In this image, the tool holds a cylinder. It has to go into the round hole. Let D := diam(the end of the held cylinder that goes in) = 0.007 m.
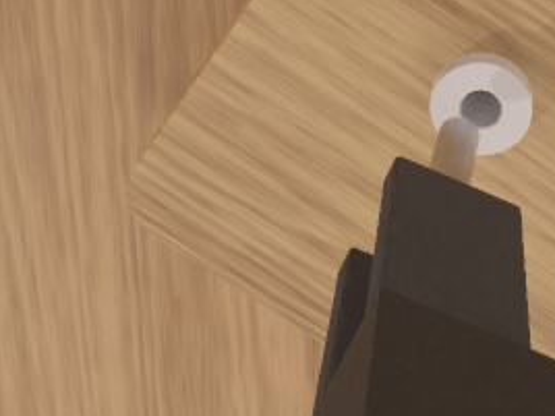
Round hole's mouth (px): (480, 109)
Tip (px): (459, 135)
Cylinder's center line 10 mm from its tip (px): (451, 165)
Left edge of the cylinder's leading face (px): (438, 132)
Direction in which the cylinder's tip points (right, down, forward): [0.17, -0.32, 0.93]
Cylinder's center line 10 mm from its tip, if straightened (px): (455, 165)
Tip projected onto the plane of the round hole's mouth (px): (461, 117)
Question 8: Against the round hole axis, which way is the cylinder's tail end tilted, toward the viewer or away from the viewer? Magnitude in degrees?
Away, 1°
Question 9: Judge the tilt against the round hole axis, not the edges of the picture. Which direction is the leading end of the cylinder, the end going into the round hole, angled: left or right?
right
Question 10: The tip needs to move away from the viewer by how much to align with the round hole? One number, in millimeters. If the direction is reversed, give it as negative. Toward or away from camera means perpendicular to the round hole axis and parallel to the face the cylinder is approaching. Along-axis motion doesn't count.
-2.0
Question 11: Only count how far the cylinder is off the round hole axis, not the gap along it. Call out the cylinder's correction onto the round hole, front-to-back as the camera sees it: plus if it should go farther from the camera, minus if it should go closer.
-2.0 mm
